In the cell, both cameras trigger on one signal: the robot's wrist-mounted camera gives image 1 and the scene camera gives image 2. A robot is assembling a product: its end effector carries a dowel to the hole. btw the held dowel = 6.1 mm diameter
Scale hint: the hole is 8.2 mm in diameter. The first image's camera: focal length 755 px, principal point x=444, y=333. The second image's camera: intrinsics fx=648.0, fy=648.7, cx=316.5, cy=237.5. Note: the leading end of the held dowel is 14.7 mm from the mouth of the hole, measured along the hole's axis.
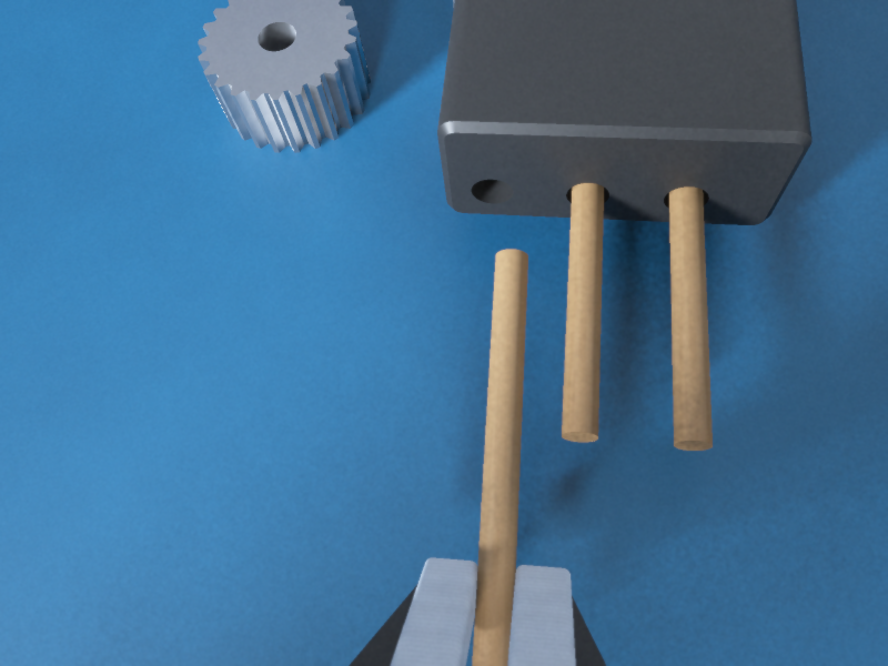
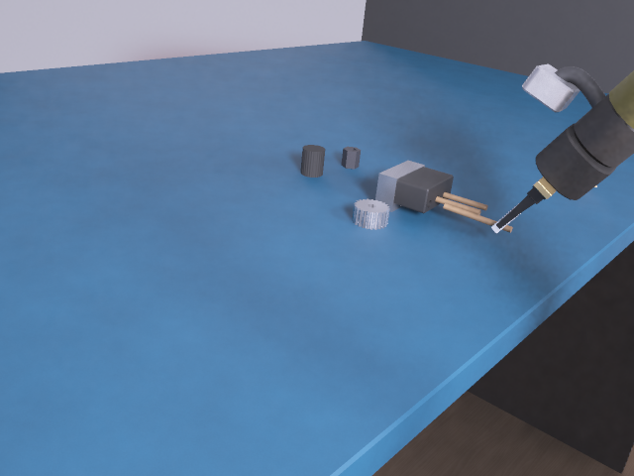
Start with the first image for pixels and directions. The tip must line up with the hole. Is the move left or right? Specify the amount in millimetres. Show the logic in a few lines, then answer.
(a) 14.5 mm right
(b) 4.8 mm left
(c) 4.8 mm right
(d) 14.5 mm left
Tip at x=512, y=256, hole at x=492, y=191
Gap along the axis ≈ 14.7 mm
Pushed straight in, it lands at x=517, y=190
Its miss has a component of 24.8 px right
Scale that way ≈ 5.15 px/mm
Offset = 24.8 / 5.15 = 4.8 mm
Answer: b
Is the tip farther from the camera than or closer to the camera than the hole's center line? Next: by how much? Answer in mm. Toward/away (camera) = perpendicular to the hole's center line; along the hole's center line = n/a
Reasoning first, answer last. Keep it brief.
The first image: tip at x=512, y=256, hole at x=492, y=191
The second image: tip at x=444, y=206, hole at x=429, y=203
Let g be the gap along the axis, d the offset away from the first image's camera, and s the offset to the right in the first image
s ≈ 4.8 mm
In the first image it looks 11.5 mm out along the axis: 0.83 g + 0.56 d - 0.01 s = 11.5
In the second image it looks -2.6 mm across the axis (down is positive): 0.94 d - 0.33 s = -2.6
Solving: g = 14.6 mm, d = -1.1 mm
Answer: 1.1 mm closer
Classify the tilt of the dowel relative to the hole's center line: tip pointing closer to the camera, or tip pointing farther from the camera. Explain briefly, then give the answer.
If it were straight, the dowel would be seen about 60° from end-on
It's seen about 63° from end-on
Its back end leans 63 - 60 = 3° farther from the camera, so its tip points closer to the camera
Answer: Closer
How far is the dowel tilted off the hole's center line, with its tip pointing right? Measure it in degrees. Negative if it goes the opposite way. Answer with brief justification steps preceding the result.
Tip at x=512, y=256
50 mm back along its center line: x=498, y=532
If it were straight, that would be at x=491, y=529
The difference has a component of 8.0 px right
At about 6.24 px/mm, that's 8.0 / 6.24 = 1.3 mm
Its back end leans asin(1.3 / 50) = 1° that way, so its tip points left
Answer: -1
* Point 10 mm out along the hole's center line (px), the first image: x=488, y=235
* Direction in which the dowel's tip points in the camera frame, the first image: [0.08, -0.93, 0.36]
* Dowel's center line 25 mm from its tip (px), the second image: x=467, y=214
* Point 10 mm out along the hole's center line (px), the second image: x=438, y=206
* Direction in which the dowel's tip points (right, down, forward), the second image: [-0.82, -0.35, 0.45]
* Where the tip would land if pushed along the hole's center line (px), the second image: x=431, y=201
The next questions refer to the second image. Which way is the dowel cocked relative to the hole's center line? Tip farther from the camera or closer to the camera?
Closer
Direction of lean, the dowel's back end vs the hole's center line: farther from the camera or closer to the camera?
Farther
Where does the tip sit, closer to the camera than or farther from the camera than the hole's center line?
Farther
